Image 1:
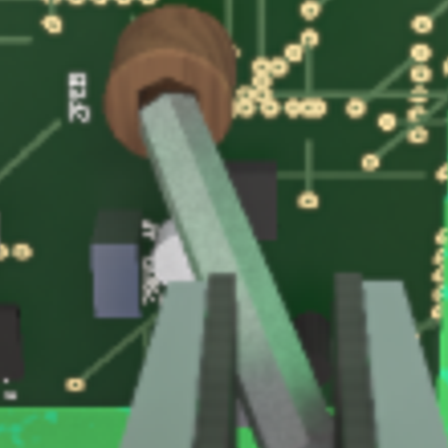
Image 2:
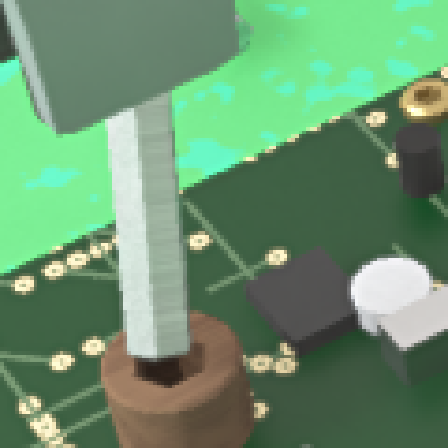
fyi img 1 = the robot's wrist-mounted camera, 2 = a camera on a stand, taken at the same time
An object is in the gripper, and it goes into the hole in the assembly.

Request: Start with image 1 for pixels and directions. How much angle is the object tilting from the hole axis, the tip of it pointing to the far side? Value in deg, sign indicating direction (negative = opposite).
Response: -14
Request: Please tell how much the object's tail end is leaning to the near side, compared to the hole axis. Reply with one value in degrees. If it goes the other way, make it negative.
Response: -14
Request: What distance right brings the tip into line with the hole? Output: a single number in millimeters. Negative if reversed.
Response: 0.2
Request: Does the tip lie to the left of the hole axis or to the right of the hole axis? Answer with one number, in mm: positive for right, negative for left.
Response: -0.2
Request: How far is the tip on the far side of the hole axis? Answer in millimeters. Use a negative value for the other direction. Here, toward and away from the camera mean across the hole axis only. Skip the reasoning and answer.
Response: -0.7
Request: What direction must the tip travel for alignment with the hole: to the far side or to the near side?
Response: Far side
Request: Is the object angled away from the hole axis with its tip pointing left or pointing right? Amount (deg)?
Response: Left, 26°
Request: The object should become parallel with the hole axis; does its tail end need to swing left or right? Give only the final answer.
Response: Left
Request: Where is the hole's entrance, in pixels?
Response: (168, 108)
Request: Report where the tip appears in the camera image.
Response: (165, 111)
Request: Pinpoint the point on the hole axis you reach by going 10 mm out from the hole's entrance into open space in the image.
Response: (157, 176)
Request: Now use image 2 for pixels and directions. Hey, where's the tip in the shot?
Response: (160, 351)
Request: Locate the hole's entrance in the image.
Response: (170, 358)
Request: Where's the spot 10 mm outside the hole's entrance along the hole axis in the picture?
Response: (150, 278)
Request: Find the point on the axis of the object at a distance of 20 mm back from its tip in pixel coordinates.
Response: (141, 130)
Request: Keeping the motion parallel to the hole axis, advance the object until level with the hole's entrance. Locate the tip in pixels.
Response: (163, 362)
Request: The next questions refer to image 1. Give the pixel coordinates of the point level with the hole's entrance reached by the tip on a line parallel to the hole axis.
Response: (167, 102)
